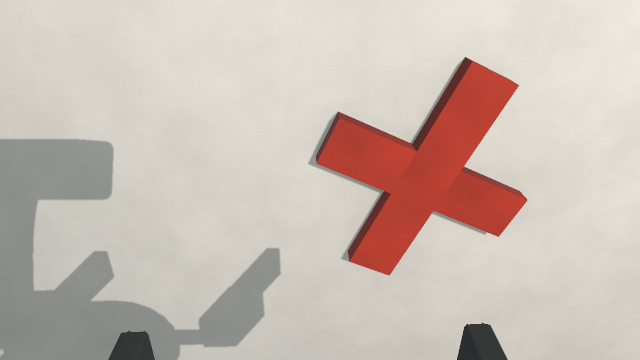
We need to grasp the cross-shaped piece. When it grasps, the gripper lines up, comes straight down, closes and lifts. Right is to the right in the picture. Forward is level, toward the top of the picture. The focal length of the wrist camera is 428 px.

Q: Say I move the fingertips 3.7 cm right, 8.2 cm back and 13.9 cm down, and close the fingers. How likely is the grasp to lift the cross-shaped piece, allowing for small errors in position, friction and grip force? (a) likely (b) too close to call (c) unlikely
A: b

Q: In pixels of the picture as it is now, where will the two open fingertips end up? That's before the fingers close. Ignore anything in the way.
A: [299, 262] and [426, 259]
